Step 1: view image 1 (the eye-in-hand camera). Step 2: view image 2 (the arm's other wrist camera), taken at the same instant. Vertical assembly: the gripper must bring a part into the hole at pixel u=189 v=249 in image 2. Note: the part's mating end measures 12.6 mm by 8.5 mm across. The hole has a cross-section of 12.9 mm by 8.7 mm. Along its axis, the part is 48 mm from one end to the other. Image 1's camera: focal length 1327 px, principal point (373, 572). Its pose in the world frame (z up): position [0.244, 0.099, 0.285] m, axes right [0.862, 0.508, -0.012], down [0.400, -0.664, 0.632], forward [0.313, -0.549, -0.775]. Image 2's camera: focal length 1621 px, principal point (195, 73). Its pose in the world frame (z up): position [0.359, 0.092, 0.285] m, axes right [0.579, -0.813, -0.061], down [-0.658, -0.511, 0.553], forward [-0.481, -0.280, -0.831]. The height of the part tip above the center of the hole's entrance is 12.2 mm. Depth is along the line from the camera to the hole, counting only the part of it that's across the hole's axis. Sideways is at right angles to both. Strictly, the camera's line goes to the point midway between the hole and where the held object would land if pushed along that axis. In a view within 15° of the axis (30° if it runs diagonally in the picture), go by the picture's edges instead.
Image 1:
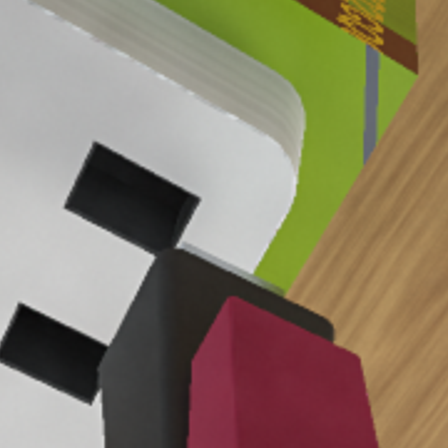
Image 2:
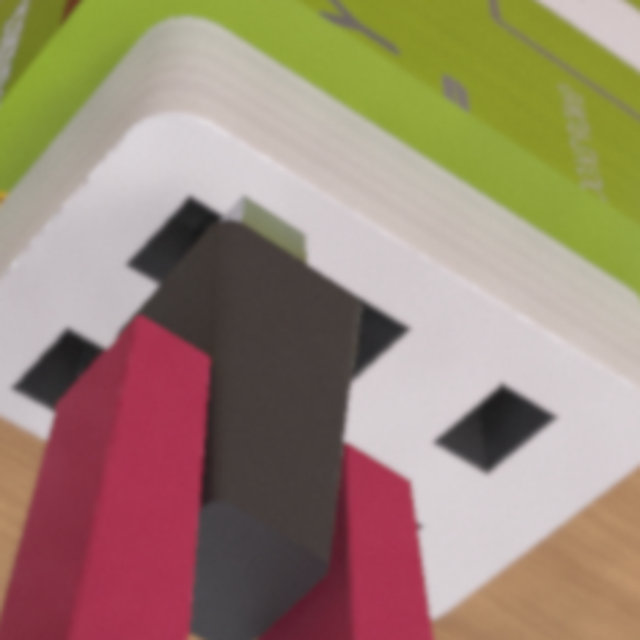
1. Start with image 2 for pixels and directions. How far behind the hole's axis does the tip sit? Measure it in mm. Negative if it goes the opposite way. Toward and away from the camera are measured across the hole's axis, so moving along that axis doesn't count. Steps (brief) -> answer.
Image 2: tip at (240, 249), hole at (189, 249)
Image 1: tip at (217, 293), hole at (132, 203)
Let g be the gap along the axis, d the offset away from image 2's camera, and s the offset to the right in image 2
s ≈ 5.8 mm
In image 2 it looks -0.5 mm out along the axis: 0.64 g + 0.77 d - 0.02 s = -0.5
In image 1 it looks 12.3 mm across the axis (right is positive): -0.89 d + 0.45 s = 12.3
Solving: g = 12.5 mm, d = -10.9 mm
Final answer: -10.9
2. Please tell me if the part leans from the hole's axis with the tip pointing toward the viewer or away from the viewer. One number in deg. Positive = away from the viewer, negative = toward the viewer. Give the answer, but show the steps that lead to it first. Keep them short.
If it were straight, the part would be seen about 40° from end-on
It's seen about 35° from end-on
Its rear end leans 40 - 35 = 5° toward the viewer, so its tip points away from the viewer
Final answer: 5
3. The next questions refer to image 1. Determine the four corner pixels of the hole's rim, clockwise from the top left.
(96, 145), (196, 199), (165, 258), (67, 206)
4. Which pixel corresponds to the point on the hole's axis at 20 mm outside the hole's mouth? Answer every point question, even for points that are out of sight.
(103, 281)
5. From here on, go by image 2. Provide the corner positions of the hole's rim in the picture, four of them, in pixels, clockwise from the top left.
(190, 198), (250, 234), (187, 298), (128, 264)
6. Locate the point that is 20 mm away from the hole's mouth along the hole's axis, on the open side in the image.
(177, 367)
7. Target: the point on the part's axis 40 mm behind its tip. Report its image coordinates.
(228, 510)
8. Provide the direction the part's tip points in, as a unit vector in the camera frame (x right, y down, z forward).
[0.05, -0.47, 0.88]
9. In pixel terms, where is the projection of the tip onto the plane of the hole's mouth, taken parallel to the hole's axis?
(244, 181)
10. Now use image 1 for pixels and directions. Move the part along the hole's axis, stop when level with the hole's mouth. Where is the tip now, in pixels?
(228, 246)
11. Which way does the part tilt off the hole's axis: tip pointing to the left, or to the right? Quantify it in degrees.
left, 5°
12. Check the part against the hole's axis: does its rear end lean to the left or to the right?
right
